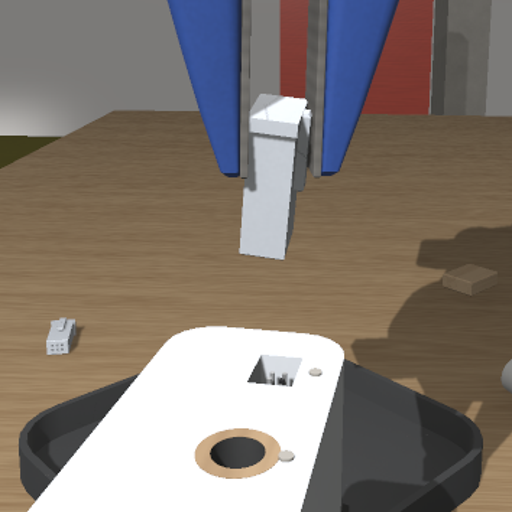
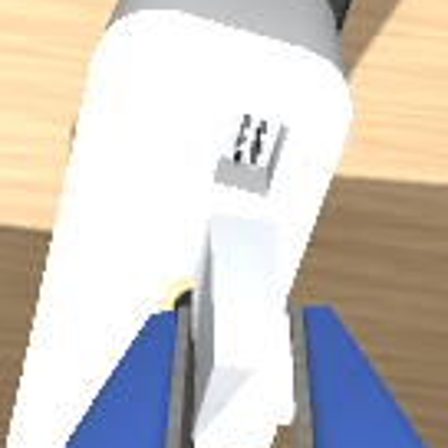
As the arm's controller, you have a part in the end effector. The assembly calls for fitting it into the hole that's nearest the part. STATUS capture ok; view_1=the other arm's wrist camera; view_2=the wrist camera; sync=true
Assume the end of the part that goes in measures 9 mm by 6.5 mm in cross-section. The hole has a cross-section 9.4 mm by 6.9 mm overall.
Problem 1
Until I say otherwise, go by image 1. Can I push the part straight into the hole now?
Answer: No. Swing the part's rear end 4.3 degrees to the left and 11.5 degrees away from the viewer, pivoting on its tip. Roll it 3.3 degrees clockwise, as seen from its rear end. Move the part 1.4 mm to the right and 1.4 mm away from the viewer. Then push it straight in.

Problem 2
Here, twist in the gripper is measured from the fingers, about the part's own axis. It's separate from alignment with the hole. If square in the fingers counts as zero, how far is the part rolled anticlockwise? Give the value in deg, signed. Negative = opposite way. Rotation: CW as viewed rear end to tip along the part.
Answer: -15.7

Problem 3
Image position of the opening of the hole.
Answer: [275, 369]

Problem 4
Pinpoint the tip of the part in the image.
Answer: [267, 243]

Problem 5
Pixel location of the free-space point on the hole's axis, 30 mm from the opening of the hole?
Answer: [276, 182]

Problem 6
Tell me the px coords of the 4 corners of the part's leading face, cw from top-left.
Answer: [251, 226], [292, 232], [283, 261], [239, 255]

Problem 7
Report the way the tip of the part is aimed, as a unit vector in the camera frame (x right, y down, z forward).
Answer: [-0.10, 0.92, 0.37]

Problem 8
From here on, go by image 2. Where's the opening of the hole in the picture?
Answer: [250, 154]

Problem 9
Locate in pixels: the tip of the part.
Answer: [232, 249]

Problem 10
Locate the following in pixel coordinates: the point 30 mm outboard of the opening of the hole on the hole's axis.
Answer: [246, 283]

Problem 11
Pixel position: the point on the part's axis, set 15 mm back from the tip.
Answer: [238, 356]

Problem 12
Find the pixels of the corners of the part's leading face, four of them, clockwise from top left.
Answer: [210, 209], [275, 220], [253, 286], [192, 277]

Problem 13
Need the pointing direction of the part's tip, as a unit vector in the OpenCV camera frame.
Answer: [-0.04, -0.69, 0.72]

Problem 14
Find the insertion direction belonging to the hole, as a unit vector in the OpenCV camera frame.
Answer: [0.02, -0.53, 0.85]

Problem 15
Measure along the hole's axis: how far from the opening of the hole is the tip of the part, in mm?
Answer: 21.0 mm

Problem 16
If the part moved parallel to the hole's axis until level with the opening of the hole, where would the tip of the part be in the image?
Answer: [237, 164]

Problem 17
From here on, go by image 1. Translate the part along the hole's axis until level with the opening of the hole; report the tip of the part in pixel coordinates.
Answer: [266, 374]

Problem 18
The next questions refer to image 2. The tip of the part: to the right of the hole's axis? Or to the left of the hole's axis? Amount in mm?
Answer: 1.4 mm left
